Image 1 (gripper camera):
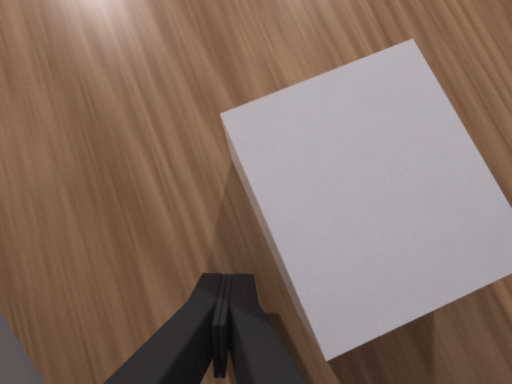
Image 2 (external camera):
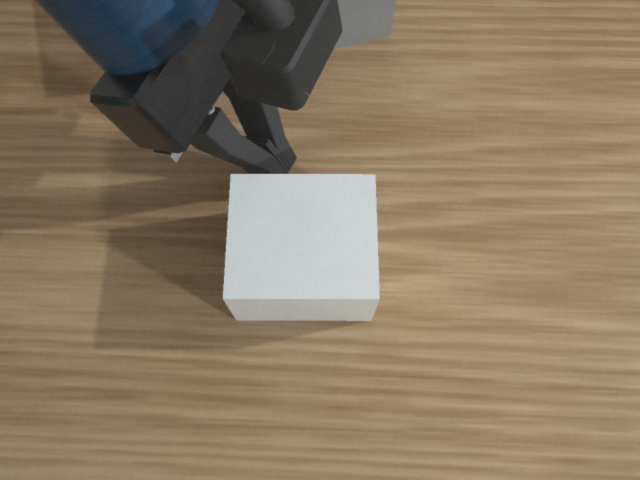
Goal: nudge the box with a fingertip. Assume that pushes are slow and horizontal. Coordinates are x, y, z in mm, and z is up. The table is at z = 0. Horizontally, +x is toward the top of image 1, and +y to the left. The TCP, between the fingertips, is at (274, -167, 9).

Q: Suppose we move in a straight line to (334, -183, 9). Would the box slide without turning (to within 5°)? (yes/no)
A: no
